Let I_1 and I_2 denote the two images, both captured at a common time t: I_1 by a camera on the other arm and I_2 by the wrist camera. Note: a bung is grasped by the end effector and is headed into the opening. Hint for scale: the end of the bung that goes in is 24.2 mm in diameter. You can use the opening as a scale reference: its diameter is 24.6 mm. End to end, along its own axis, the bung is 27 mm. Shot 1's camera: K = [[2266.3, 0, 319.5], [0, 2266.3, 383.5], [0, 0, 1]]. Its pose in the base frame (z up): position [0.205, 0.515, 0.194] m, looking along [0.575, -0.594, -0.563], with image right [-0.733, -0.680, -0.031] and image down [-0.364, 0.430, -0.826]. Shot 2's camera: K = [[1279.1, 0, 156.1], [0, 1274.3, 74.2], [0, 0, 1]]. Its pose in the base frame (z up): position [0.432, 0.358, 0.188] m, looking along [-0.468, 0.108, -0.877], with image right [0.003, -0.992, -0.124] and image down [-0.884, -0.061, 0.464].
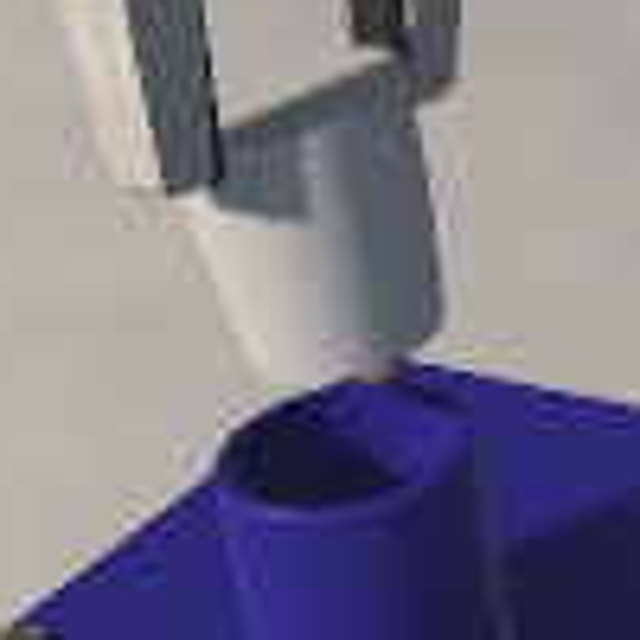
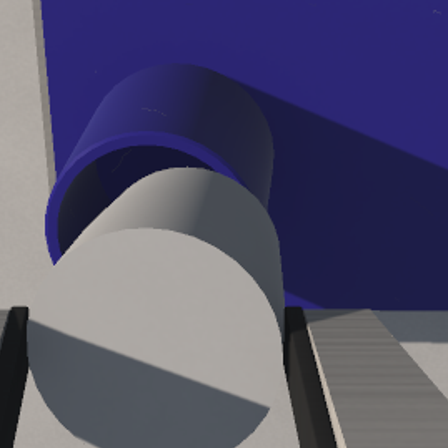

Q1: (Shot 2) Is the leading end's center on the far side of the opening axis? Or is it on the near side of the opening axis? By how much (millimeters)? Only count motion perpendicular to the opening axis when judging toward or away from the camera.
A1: Near side, 3.9 mm
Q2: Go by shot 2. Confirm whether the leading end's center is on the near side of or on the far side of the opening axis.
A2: Near side
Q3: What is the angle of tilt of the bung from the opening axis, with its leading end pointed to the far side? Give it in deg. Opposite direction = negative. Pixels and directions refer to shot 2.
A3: 3.5
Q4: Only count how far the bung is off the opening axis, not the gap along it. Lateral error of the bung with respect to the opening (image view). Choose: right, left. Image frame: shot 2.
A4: Right
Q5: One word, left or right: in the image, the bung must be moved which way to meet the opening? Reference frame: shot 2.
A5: left
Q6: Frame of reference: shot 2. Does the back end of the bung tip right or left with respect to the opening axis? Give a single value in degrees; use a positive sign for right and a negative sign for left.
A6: -2.5
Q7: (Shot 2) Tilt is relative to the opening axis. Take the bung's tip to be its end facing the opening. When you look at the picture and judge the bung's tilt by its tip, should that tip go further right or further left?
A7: The tip should go further left.
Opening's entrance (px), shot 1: [342, 444]
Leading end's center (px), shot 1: [346, 333]
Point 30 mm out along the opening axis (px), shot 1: [291, 183]
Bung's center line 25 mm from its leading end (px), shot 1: [287, 114]
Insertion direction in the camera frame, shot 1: [0.17, 0.87, 0.46]
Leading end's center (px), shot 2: [189, 253]
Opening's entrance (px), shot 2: [151, 235]
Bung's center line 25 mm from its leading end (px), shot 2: [155, 342]
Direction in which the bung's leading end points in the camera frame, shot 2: [0.16, -0.22, 0.96]
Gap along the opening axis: 9.7 mm
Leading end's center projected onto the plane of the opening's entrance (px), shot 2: [198, 220]
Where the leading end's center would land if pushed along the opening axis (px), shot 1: [362, 413]
